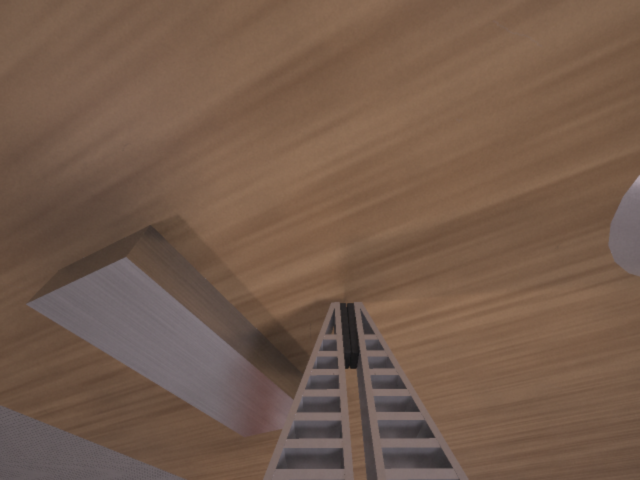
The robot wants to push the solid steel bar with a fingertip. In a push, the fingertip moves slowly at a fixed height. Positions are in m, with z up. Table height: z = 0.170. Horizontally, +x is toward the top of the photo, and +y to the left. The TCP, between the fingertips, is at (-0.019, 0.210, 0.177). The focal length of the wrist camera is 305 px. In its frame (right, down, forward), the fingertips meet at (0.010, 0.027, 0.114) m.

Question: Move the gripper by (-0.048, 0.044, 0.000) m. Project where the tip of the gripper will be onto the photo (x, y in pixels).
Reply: (246, 378)

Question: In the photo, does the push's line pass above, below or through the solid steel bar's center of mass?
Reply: Below it

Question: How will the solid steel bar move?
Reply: It slides, and turns clockwise by about 25° (seen from above).

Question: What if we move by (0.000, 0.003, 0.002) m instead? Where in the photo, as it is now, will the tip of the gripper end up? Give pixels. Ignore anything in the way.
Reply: (339, 316)
